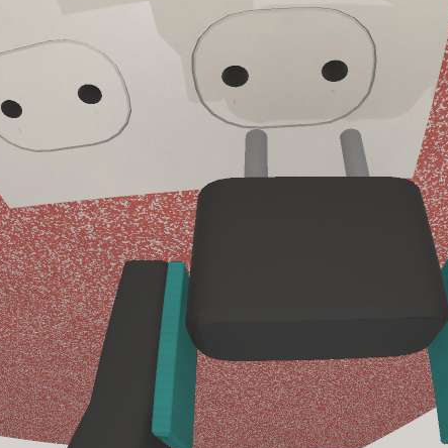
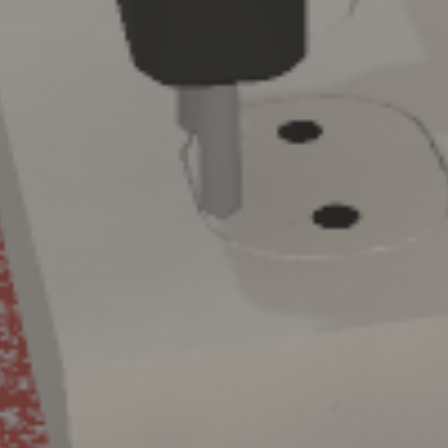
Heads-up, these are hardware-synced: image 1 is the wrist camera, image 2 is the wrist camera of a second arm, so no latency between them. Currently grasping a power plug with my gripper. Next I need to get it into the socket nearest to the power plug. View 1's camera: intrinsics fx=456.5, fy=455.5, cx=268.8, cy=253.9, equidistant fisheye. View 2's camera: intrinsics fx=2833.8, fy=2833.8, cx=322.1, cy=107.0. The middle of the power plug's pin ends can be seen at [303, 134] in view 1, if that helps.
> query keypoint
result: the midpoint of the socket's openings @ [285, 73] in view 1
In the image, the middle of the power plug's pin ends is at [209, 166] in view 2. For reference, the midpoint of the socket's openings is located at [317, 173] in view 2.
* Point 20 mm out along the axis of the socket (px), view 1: [292, 143]
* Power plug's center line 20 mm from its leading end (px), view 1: [310, 211]
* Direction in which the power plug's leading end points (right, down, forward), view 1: [-0.01, -0.83, 0.55]
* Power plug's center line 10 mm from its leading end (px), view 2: [205, 83]
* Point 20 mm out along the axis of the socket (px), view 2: [312, 11]
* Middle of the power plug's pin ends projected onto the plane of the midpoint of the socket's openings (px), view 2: [211, 202]
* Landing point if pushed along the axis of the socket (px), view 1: [301, 120]
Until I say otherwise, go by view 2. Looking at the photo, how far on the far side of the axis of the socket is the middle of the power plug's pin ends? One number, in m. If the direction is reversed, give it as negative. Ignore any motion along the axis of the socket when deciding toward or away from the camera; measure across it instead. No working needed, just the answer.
-0.005
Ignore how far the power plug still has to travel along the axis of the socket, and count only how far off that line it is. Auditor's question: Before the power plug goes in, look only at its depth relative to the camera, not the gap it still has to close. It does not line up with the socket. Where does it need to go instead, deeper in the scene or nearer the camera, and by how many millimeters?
Deeper in the scene, 5 mm
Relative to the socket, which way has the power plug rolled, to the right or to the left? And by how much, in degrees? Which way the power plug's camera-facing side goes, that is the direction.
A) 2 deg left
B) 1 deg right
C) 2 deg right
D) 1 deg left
A
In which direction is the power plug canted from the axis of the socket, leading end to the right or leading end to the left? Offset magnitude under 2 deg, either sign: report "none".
none
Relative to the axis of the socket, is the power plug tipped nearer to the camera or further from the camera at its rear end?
Further
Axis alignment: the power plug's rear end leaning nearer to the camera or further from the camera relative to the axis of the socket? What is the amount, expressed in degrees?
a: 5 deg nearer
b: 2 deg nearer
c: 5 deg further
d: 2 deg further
d
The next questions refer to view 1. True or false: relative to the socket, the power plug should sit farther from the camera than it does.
False
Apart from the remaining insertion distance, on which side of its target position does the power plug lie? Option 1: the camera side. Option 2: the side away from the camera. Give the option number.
2
